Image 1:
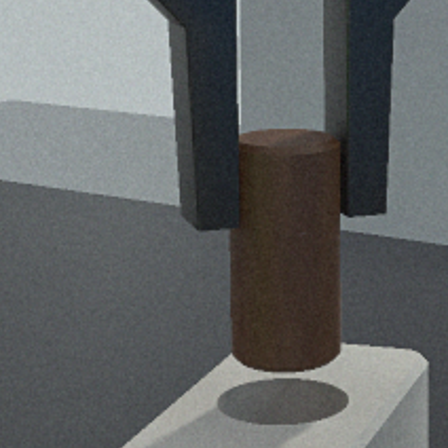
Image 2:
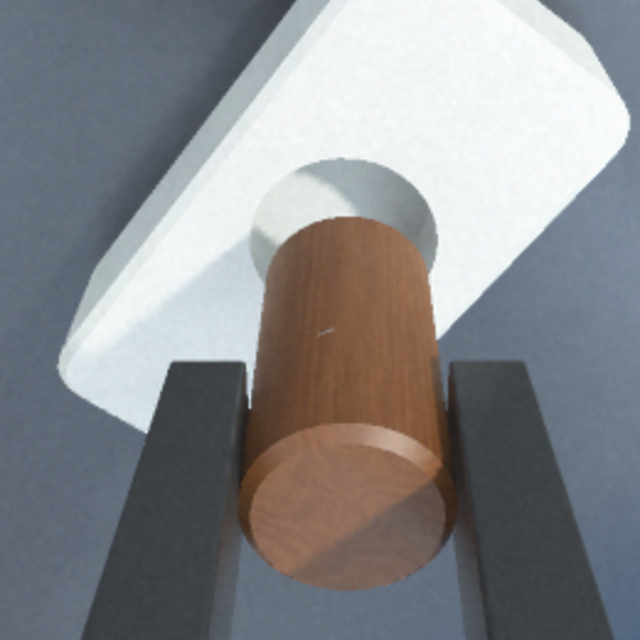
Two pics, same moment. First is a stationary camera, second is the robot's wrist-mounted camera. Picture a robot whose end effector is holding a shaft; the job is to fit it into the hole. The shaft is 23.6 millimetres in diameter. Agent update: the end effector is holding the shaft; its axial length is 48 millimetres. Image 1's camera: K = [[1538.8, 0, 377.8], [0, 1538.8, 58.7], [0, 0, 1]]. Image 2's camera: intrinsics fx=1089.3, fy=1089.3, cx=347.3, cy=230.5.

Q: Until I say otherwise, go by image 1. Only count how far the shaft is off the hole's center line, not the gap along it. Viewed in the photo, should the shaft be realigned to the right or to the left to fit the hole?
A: Left

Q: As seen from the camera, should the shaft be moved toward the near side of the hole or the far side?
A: far
